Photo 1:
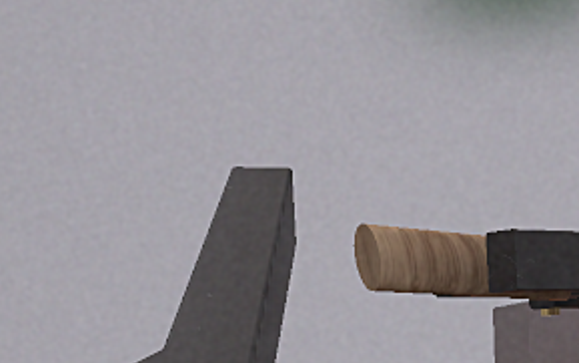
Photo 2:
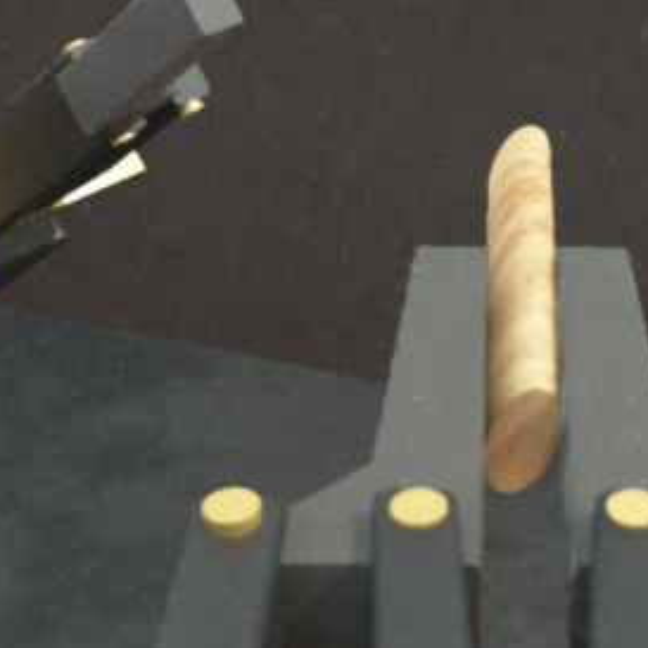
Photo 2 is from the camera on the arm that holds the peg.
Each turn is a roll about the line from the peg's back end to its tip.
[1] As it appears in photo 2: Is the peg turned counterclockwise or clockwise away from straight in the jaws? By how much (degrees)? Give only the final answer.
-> 17° clockwise
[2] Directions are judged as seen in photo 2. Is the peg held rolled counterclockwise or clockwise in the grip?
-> Clockwise
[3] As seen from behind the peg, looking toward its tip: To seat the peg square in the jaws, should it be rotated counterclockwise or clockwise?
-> Counterclockwise
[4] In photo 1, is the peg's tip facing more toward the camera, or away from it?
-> Toward
